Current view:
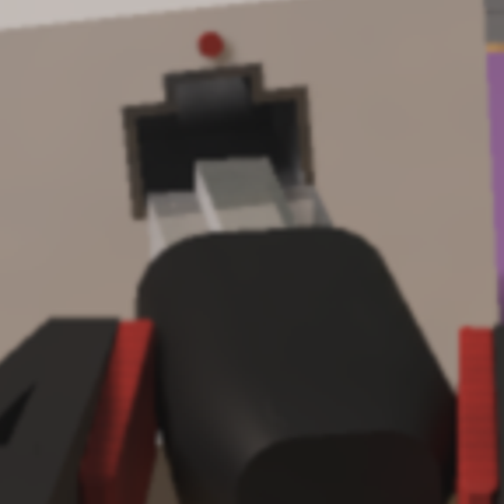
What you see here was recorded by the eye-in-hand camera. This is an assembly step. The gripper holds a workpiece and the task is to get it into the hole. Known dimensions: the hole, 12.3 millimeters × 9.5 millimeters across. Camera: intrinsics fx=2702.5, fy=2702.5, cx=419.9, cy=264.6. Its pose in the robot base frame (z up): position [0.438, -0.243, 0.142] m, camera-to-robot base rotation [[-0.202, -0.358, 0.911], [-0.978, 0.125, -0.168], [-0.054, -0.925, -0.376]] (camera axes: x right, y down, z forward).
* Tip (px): (231, 232)
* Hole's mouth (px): (219, 152)
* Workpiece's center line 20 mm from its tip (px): (275, 342)
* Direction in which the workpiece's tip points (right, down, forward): [-0.20, -0.36, 0.91]
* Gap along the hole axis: 16.5 mm
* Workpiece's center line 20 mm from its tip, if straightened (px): (275, 342)
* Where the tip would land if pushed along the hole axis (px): (201, 157)
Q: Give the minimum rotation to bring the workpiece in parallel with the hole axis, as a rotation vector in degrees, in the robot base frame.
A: [0, 0, 0]
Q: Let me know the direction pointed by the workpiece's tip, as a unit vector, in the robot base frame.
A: [1.00, 0.00, 0.00]
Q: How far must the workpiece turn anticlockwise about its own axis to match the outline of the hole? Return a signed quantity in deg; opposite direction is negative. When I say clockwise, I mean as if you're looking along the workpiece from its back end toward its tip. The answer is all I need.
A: 4.0
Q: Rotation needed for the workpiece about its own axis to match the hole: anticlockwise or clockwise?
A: Anticlockwise
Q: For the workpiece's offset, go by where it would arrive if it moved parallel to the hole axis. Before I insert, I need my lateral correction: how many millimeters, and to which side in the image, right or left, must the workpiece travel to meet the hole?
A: 1.4 mm, right
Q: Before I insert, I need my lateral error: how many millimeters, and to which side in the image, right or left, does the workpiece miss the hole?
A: 1.4 mm, left
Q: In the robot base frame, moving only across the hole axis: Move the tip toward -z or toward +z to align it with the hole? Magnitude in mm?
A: 0.2 mm +z
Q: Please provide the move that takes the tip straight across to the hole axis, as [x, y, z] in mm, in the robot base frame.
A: [0.0, -1.4, 0.2]
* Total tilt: 0.0°
